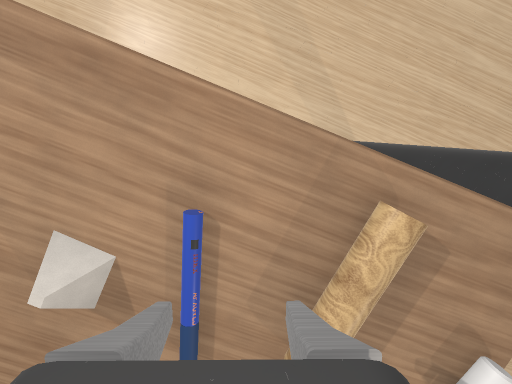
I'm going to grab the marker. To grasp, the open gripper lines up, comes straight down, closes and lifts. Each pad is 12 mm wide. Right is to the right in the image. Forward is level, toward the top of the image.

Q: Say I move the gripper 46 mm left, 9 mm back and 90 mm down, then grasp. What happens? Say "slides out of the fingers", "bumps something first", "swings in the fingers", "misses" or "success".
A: slides out of the fingers
